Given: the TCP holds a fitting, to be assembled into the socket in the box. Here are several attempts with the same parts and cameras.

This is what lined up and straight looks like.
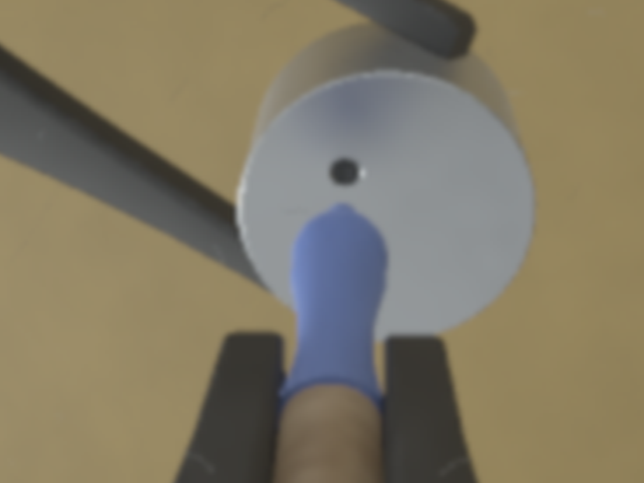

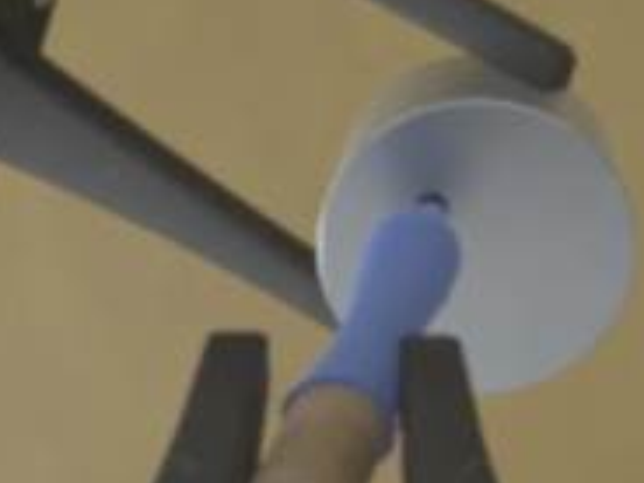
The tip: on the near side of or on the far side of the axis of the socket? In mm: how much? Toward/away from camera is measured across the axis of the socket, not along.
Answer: 0 mm
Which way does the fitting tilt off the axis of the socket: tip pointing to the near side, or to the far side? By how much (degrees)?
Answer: Near side, 6°
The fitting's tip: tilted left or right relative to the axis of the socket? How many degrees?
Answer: Right, 8°
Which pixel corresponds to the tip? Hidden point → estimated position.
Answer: (431, 215)
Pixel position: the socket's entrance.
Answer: (432, 208)
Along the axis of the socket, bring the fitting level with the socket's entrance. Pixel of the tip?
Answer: (432, 209)
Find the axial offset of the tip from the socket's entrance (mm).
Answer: 2 mm

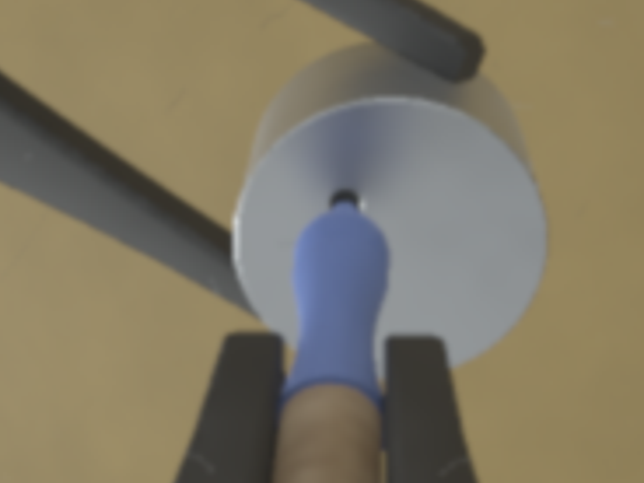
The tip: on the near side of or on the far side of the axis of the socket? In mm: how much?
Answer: 0 mm
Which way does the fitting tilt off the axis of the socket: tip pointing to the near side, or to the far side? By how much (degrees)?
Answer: 0°
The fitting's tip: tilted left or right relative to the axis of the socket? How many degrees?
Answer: 0°
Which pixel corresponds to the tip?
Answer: (344, 216)
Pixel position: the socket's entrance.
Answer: (345, 204)
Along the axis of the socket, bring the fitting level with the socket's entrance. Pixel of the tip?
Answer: (345, 204)
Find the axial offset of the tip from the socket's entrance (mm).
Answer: 4 mm
